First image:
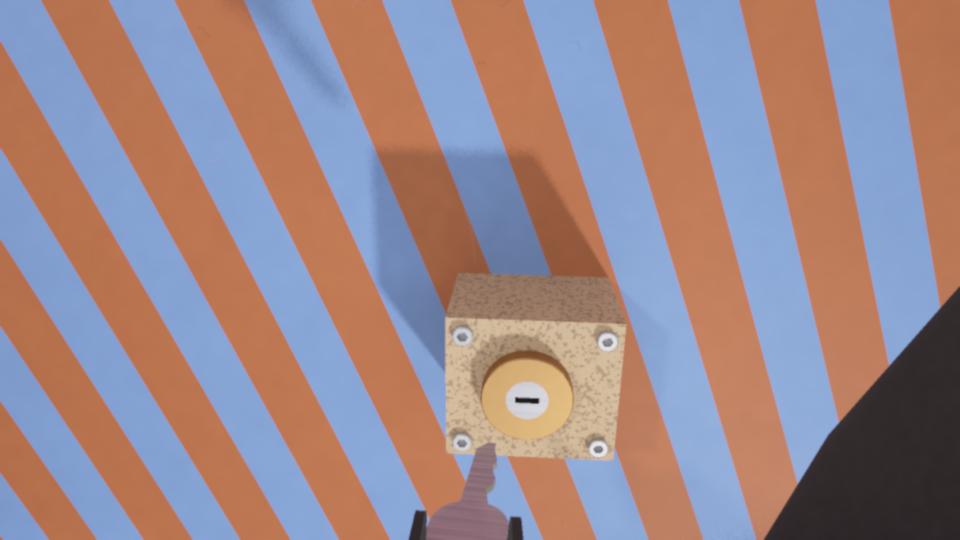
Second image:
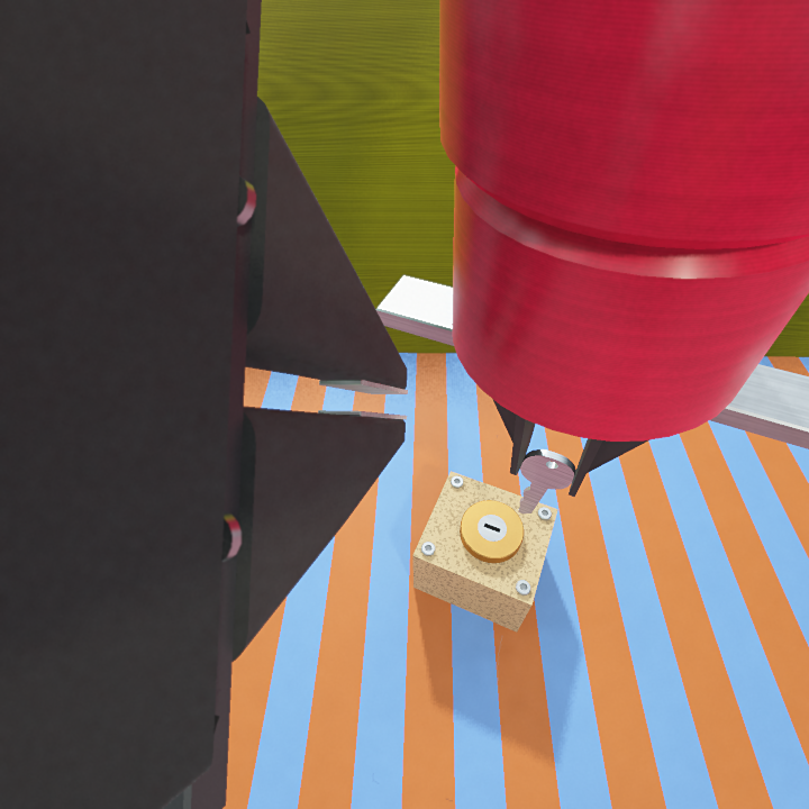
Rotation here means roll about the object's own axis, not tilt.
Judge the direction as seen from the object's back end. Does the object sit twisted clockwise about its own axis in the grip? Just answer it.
No
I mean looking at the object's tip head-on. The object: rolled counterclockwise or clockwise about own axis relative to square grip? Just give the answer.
Clockwise
